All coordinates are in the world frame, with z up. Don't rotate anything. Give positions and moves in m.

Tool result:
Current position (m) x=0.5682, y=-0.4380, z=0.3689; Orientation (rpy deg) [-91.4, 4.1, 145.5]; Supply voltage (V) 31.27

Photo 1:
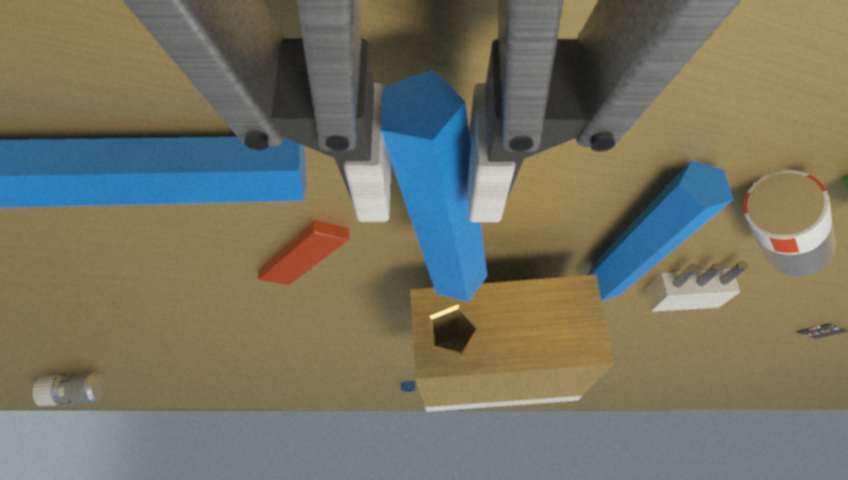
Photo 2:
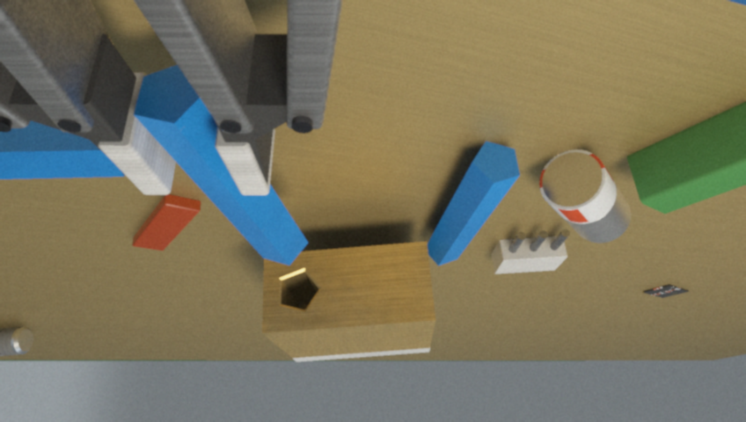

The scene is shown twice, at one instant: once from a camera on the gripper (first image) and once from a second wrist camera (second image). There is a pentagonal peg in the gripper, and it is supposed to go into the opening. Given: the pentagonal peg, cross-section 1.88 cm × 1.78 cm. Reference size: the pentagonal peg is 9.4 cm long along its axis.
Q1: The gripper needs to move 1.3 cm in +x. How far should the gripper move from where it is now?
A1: x=0.0130, y=0.0000, z=0.0000
